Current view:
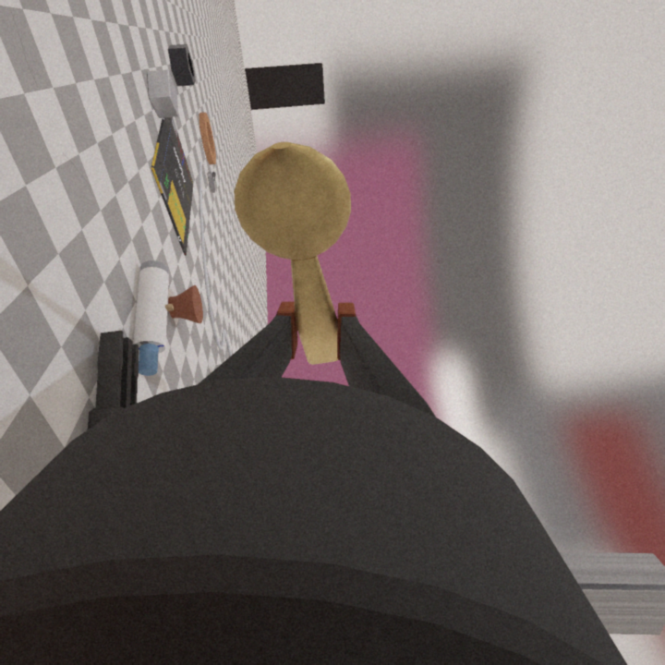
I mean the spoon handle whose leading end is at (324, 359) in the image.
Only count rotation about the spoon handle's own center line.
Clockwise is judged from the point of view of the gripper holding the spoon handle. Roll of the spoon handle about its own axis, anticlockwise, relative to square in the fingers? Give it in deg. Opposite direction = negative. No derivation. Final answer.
+9

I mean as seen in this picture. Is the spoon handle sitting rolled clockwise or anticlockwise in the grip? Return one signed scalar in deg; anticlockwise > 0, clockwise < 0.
+9
